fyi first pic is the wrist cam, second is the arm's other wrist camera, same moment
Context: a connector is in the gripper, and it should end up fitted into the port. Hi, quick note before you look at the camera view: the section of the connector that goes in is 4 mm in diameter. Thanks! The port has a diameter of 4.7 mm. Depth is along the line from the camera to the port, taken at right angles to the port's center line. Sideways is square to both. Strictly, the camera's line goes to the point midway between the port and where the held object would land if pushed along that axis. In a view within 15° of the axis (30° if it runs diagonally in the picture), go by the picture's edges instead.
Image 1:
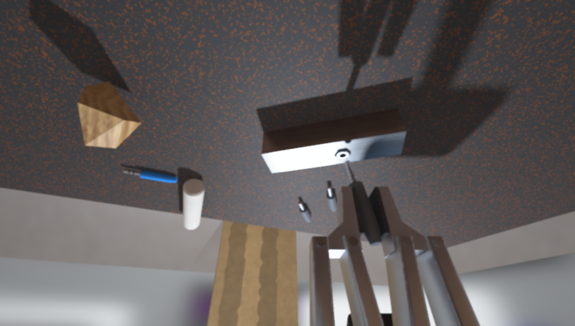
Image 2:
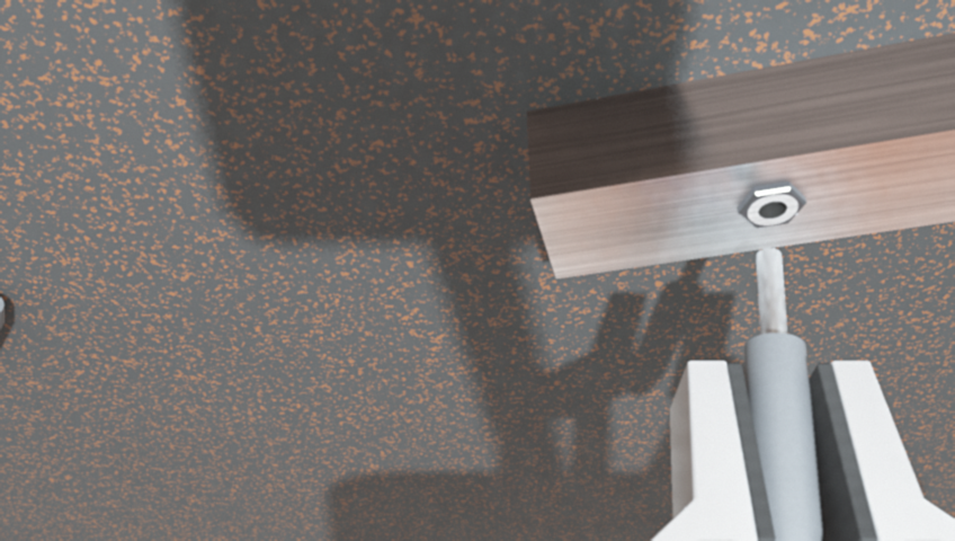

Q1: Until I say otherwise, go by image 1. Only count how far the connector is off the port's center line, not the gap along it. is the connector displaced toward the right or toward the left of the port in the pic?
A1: toward the right
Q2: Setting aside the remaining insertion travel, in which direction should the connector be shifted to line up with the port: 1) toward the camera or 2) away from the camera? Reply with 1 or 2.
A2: 2
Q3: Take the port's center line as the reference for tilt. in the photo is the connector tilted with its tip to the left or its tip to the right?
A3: left
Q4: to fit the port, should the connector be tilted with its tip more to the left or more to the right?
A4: right
